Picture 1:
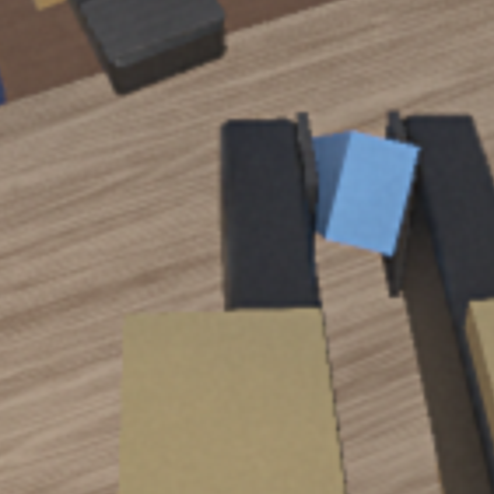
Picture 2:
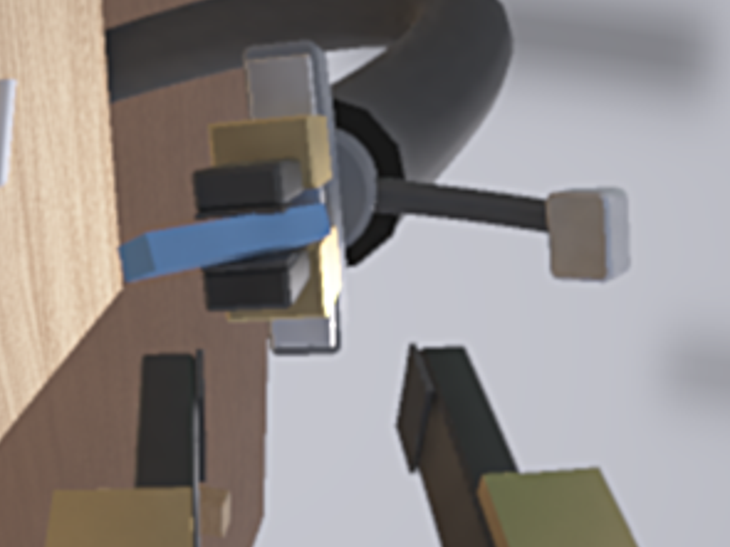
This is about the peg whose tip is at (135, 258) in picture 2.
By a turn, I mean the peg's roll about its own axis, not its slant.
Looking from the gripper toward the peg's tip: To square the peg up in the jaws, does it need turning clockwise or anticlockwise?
Anticlockwise
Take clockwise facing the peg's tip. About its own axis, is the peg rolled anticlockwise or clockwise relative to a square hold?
Anticlockwise
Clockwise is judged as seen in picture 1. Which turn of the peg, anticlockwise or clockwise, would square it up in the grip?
Anticlockwise
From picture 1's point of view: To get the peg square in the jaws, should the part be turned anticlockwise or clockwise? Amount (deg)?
Anticlockwise, 16 degrees
